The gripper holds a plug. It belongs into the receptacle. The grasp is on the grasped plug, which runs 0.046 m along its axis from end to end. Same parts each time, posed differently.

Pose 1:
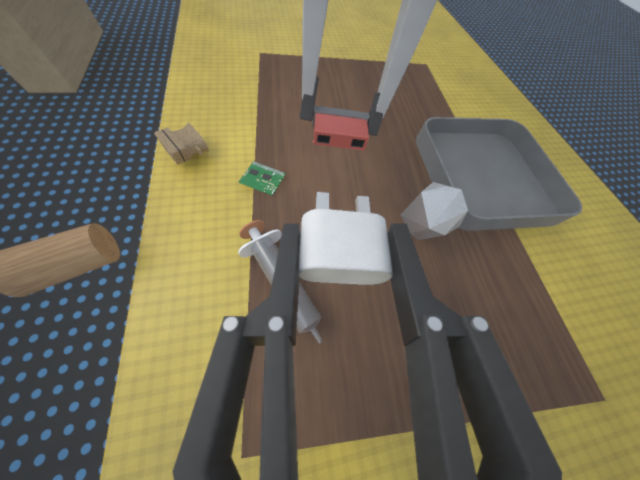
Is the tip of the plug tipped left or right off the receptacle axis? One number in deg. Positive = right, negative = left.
0
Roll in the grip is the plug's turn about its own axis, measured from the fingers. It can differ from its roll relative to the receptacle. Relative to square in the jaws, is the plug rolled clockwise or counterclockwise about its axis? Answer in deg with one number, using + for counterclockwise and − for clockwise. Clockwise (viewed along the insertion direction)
-7
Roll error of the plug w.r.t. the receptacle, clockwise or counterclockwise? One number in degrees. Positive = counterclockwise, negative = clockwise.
0
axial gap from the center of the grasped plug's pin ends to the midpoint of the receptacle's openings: 43.4 mm

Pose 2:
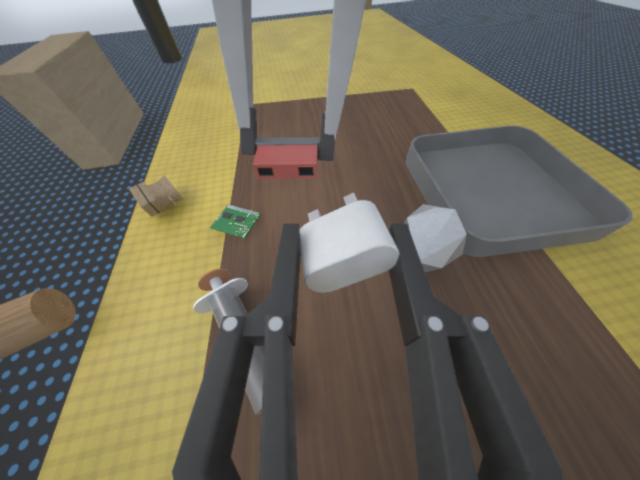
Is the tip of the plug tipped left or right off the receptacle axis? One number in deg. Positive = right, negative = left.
-8
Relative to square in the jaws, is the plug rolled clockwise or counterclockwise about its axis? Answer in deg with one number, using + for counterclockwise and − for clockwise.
24
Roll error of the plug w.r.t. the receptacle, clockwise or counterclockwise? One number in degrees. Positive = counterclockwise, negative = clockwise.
23
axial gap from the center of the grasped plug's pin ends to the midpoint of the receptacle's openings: 10.8 mm

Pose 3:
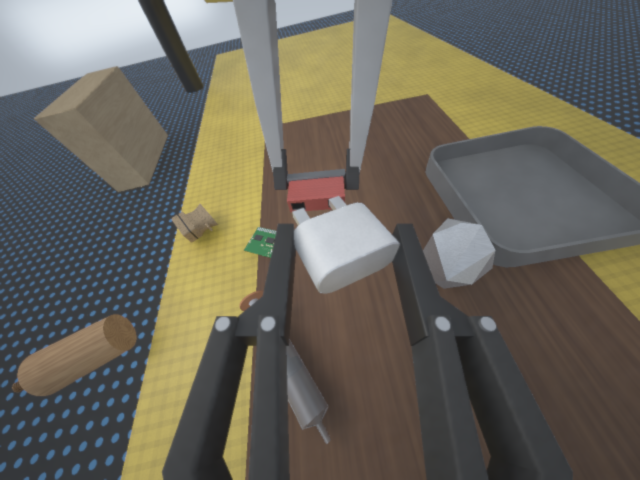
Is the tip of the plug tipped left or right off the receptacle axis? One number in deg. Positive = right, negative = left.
-26
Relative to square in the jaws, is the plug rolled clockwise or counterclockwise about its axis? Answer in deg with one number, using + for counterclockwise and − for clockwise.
1
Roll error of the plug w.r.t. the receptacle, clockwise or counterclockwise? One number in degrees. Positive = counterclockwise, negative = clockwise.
-6
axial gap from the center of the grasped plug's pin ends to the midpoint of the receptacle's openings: 6.3 mm

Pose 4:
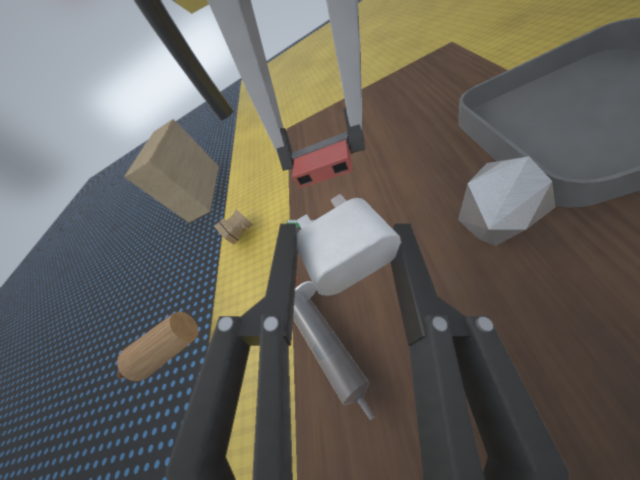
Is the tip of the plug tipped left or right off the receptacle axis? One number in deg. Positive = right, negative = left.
-23
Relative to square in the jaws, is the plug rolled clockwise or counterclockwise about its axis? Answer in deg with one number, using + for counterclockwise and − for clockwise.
22
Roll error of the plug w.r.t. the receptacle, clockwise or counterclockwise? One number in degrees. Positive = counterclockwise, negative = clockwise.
-2
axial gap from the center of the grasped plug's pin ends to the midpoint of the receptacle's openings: 17.5 mm
